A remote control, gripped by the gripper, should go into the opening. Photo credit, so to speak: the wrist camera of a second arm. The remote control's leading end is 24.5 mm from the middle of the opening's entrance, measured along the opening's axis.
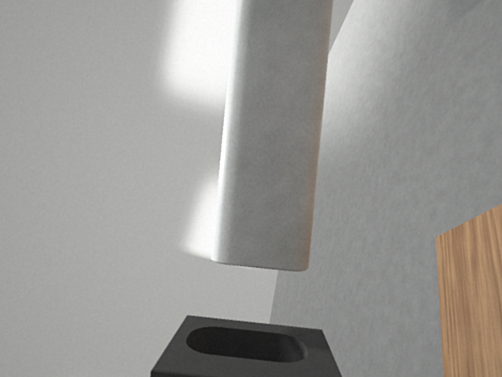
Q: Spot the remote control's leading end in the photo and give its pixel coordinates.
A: (259, 263)

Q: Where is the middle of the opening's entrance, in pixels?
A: (246, 342)

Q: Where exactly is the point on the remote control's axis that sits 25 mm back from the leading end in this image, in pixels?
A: (266, 193)

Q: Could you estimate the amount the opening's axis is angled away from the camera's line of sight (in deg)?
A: 66.7

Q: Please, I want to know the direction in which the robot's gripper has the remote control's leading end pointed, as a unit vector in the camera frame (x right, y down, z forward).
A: [-0.09, 1.00, 0.00]

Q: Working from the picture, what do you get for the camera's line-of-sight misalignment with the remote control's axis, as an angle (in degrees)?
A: 78.8

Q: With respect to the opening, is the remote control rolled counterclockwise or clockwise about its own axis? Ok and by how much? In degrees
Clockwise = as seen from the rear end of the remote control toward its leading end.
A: 0.0°

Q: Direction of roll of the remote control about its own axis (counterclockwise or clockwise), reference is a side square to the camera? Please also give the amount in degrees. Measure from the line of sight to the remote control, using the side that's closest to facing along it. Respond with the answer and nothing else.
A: 0.2° counterclockwise

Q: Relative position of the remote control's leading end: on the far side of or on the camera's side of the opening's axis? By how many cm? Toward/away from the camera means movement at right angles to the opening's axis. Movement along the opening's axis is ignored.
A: 0.98 cm to the far side

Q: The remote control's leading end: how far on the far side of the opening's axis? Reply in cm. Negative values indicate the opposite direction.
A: 0.98
